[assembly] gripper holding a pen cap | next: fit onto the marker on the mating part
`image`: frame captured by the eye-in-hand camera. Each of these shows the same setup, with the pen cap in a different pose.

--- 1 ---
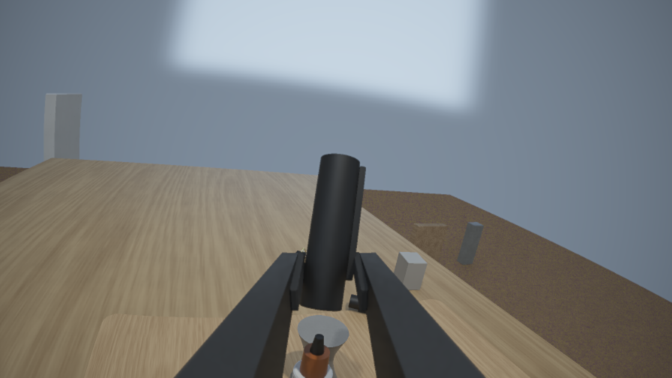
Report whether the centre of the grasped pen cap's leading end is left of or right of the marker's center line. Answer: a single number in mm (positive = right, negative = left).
-1.6
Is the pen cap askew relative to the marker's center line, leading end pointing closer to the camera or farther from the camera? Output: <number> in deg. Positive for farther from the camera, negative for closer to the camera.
-27.6

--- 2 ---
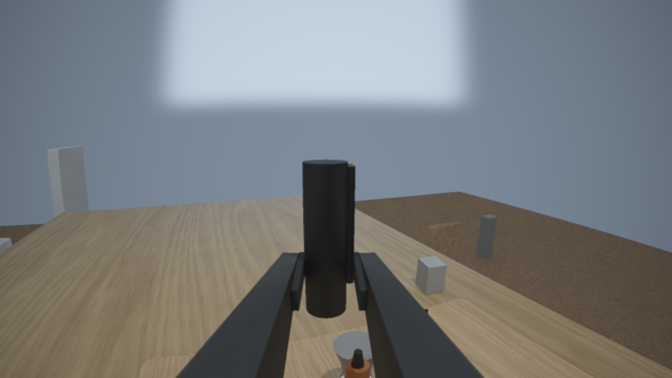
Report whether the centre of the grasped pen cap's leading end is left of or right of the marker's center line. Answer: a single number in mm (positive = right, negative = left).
-13.4
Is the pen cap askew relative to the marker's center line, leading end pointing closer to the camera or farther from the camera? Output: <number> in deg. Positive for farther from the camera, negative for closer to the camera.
-0.1

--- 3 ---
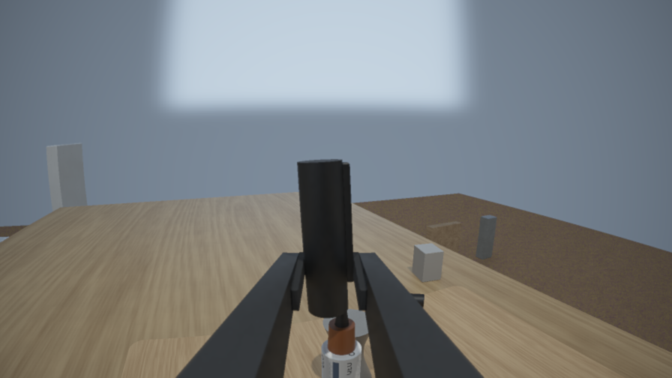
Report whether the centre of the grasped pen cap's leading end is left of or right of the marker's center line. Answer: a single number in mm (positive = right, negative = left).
-5.4
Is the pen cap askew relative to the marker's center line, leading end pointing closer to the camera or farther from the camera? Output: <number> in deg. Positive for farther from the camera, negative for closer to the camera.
-1.6

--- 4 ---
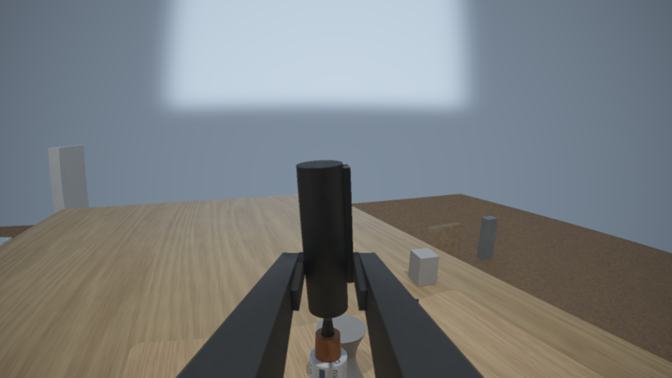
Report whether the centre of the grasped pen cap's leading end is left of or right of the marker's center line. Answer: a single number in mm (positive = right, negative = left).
0.3
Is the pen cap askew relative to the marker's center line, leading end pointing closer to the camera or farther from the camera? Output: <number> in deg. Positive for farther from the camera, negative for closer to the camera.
4.0

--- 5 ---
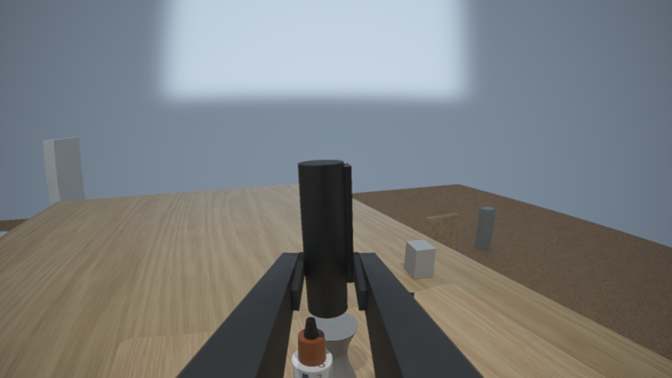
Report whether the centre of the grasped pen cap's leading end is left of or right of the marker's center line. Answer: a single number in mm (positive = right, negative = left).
6.7
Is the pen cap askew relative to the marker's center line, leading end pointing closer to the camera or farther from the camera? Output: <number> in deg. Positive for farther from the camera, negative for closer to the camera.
-0.3
